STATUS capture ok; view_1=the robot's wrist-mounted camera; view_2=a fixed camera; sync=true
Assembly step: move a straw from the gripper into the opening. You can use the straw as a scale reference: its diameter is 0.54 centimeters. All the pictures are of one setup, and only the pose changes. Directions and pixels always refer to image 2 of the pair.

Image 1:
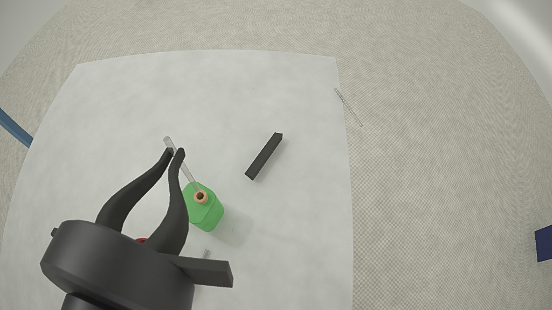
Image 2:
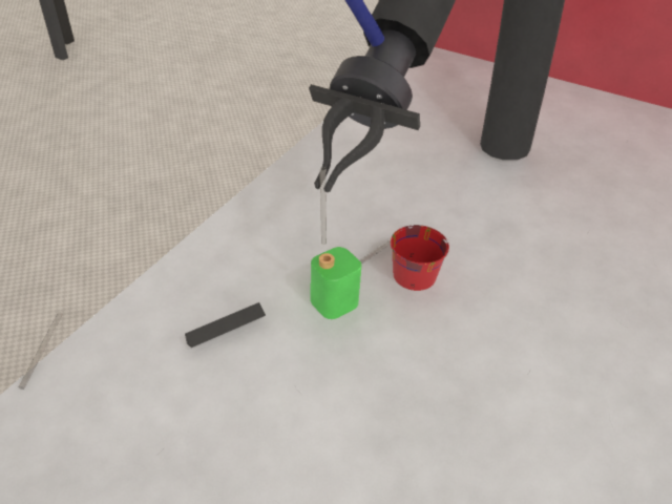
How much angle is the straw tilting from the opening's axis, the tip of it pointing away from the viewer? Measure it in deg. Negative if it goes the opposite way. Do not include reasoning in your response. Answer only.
3

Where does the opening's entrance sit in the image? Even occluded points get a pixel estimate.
(326, 258)

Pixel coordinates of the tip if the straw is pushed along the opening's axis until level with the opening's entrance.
(323, 257)

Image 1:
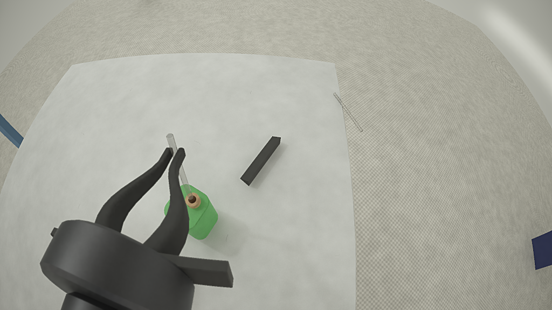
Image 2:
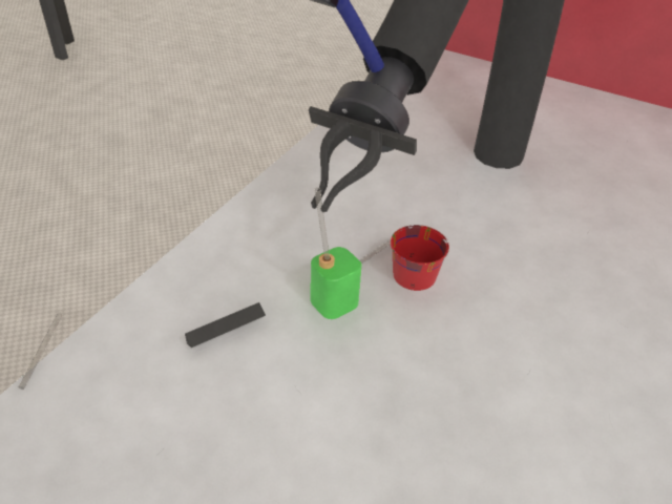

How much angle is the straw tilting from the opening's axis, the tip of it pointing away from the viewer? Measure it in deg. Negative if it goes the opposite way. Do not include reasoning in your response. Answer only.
5

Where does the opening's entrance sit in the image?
(326, 258)

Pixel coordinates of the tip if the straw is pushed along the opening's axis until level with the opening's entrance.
(327, 259)

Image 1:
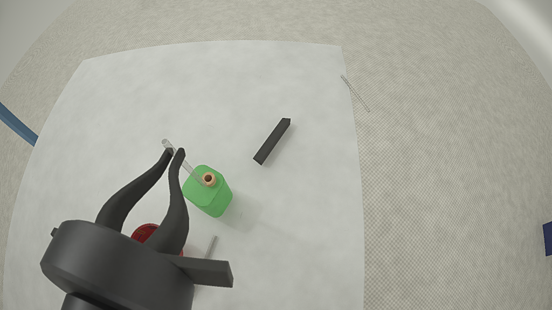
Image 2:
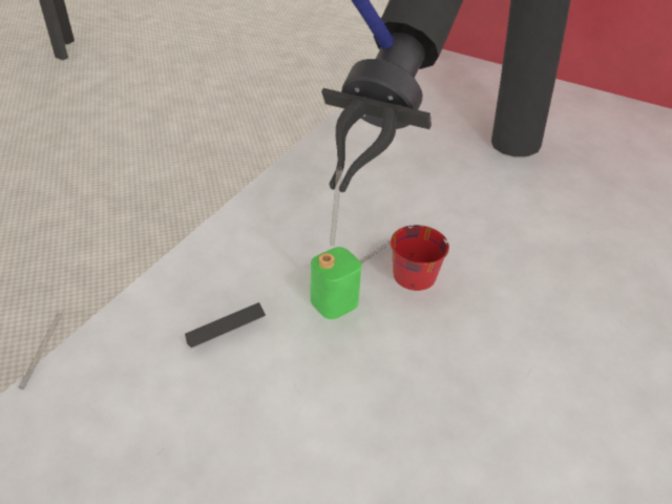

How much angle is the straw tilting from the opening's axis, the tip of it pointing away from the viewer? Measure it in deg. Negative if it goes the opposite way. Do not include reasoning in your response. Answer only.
0

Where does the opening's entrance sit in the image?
(326, 258)

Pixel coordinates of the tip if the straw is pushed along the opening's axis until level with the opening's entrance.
(331, 251)
